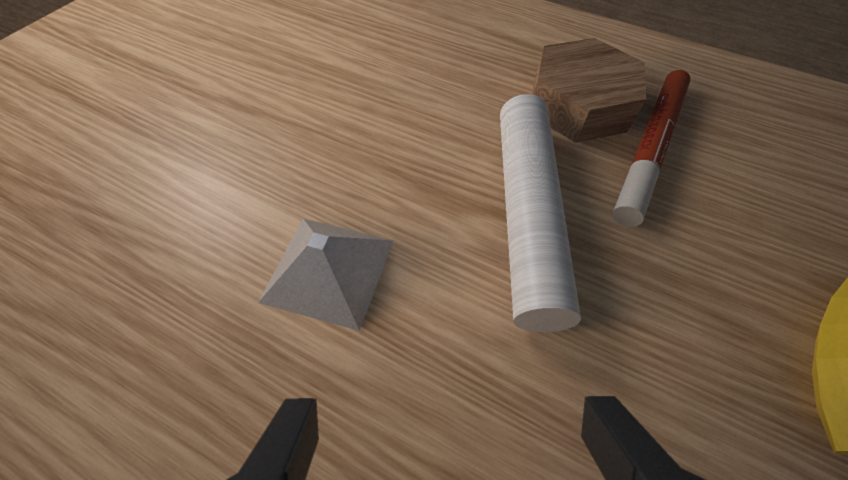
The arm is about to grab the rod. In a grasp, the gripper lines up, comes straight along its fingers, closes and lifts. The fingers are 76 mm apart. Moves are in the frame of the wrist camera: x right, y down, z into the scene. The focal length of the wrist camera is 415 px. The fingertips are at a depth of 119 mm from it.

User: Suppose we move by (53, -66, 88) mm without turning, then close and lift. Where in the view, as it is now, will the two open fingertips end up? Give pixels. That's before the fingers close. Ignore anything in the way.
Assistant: (470, 209) and (621, 209)

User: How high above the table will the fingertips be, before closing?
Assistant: 31 mm

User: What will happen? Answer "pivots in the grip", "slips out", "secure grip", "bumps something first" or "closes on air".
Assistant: slips out

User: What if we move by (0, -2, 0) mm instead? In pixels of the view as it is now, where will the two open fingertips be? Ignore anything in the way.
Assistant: (317, 411) and (582, 409)
